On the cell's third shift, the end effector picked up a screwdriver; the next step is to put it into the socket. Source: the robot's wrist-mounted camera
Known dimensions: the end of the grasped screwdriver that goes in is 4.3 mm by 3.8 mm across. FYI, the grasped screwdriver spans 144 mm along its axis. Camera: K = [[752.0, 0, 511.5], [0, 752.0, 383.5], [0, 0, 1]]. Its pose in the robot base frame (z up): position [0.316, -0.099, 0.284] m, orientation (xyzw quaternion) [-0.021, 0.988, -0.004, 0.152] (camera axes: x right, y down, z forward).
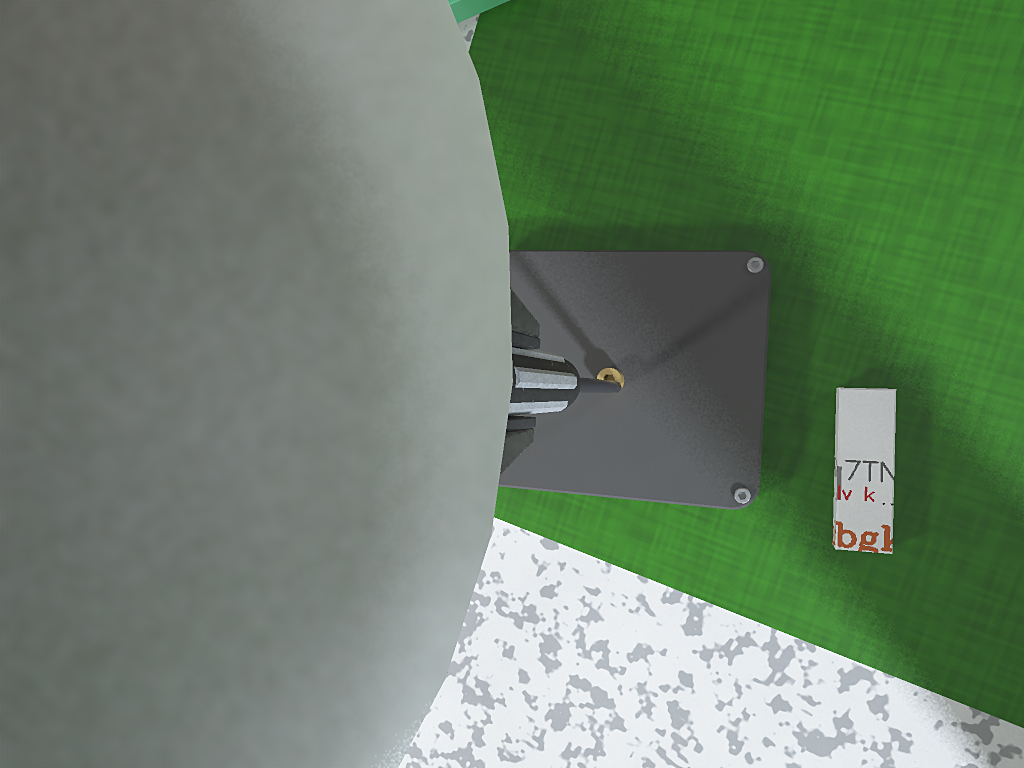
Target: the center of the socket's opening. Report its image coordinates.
[609, 380]

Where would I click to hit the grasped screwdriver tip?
[615, 387]

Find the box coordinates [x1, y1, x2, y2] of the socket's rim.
[602, 374, 615, 386]

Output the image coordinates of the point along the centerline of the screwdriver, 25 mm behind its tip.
[602, 386]

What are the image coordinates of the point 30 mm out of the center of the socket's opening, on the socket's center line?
[592, 378]

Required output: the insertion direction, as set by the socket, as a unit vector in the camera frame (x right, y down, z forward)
[0.30, 0.01, 0.95]

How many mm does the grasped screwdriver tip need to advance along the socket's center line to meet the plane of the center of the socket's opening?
Can't tell exactly from nearly end-on: roughly 0 to 20 mm. A look from the side would settle it.

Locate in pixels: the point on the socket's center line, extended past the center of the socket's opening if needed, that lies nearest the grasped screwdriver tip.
[608, 380]

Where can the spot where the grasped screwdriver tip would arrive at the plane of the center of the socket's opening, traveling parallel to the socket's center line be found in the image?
[616, 387]

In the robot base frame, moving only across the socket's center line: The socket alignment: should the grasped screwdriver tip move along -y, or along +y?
-y

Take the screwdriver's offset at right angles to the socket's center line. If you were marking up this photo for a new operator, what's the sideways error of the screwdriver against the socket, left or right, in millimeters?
Right, 3 mm

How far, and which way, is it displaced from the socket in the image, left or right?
3 mm right

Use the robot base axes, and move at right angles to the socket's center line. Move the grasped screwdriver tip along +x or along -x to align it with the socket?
+x

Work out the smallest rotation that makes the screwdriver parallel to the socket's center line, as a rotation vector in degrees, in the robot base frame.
[0, 0, 0]

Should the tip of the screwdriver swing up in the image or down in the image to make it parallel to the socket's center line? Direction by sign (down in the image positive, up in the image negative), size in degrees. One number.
0

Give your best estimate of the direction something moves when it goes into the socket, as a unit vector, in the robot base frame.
[0.00, 0.00, -1.00]

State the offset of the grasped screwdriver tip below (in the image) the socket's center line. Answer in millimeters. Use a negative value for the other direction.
2
